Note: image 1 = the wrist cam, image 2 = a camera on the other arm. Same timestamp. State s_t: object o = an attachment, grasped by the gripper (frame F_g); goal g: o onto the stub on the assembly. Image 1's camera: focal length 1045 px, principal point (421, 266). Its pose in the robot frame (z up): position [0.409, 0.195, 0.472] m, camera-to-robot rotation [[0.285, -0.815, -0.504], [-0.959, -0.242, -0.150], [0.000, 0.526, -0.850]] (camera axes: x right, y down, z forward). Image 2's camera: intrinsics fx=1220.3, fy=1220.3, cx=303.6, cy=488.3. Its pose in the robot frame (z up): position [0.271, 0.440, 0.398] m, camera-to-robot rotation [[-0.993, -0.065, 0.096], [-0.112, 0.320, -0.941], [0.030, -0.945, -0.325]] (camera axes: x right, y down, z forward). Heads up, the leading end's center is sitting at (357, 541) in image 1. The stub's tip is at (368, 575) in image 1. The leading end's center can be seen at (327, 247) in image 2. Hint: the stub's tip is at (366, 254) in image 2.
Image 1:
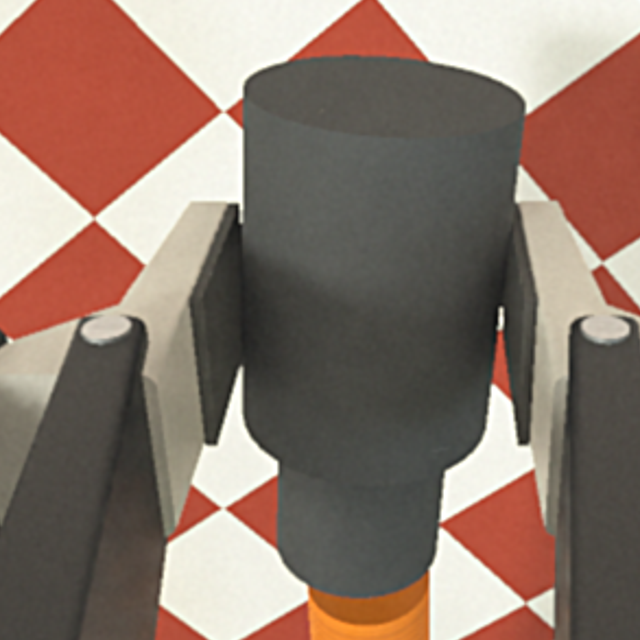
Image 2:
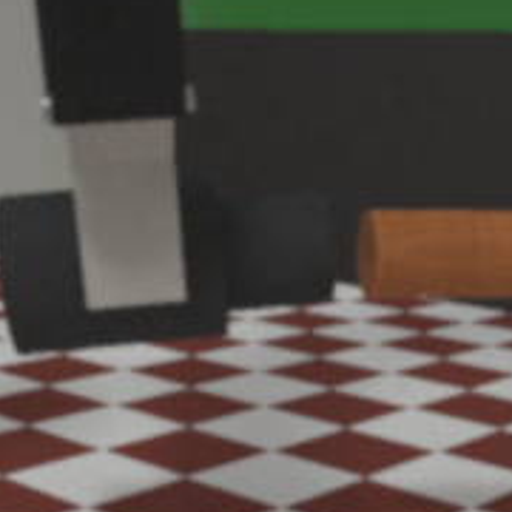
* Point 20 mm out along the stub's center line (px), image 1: (364, 479)
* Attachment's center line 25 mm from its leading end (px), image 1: (366, 399)
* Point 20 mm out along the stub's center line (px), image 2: (277, 253)
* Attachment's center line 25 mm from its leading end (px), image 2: (213, 257)
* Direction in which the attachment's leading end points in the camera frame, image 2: [0.99, -0.11, 0.07]
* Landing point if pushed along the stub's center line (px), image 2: (368, 247)
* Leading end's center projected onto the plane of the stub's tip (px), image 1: (359, 583)

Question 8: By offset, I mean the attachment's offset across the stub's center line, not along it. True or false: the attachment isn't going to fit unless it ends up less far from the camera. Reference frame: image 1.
False

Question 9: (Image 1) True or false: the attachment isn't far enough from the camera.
True

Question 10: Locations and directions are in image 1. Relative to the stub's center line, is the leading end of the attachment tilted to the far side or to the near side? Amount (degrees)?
Near side, 6°

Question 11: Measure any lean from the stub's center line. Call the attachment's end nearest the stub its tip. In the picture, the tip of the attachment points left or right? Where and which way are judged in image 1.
left

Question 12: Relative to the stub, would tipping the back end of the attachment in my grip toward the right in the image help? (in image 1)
No
